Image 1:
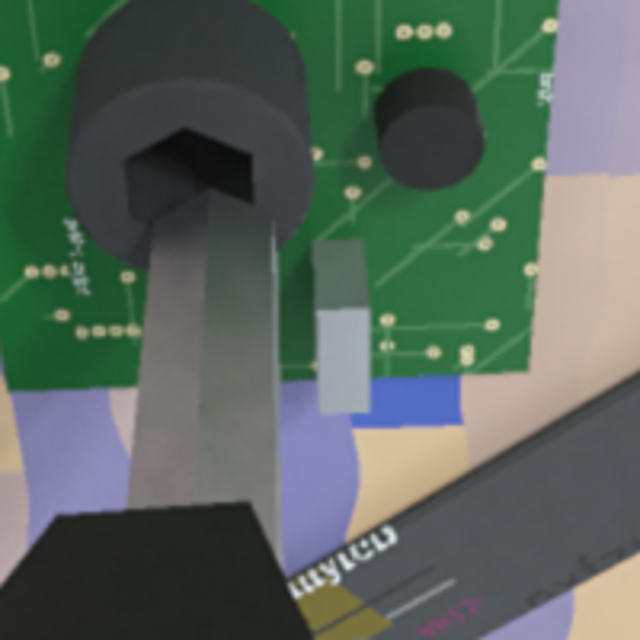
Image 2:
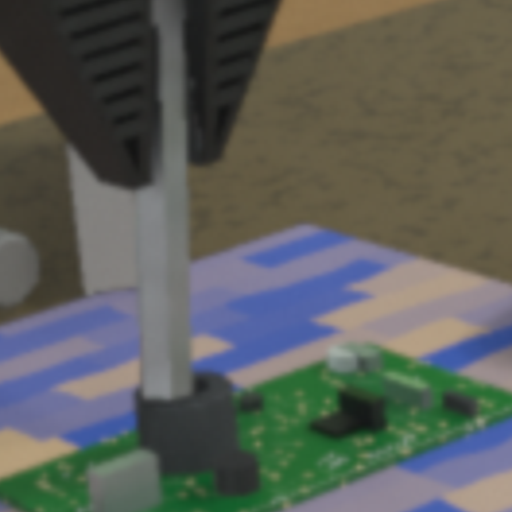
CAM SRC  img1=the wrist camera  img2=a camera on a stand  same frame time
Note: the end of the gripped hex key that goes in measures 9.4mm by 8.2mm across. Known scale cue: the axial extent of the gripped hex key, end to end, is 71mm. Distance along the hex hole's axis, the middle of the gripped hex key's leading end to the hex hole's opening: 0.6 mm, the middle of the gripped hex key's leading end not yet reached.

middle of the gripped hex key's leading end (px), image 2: [166, 394]
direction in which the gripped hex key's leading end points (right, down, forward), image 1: [0.03, -0.52, 0.85]

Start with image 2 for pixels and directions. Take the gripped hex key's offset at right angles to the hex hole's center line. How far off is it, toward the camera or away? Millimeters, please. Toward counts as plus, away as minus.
+3.8 mm

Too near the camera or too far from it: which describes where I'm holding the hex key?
Too near the camera.

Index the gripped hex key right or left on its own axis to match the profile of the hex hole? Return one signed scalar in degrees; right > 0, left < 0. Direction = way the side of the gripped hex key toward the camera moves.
-3
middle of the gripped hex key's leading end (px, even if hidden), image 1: [216, 241]
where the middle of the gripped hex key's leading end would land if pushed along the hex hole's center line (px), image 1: [216, 236]

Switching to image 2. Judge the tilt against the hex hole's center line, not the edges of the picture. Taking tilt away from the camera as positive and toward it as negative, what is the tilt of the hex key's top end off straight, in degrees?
+4°

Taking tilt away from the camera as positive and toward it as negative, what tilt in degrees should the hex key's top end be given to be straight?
-4°
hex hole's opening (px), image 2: [182, 387]
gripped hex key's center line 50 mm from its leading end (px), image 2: [158, 101]
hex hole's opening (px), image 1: [189, 186]
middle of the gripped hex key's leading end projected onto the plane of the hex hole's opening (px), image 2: [167, 397]
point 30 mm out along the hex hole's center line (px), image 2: [164, 219]
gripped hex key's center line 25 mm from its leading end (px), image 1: [207, 476]
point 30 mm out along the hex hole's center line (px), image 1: [184, 516]

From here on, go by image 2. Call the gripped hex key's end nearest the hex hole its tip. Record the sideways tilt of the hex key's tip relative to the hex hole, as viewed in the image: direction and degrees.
Left, 5°

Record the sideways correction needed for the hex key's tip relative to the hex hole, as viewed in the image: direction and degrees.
Right, 5°

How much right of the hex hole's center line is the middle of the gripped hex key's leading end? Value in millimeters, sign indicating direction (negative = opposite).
-2.8

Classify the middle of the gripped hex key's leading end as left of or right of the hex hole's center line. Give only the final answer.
left

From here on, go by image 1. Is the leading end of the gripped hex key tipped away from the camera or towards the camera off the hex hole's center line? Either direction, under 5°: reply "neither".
away
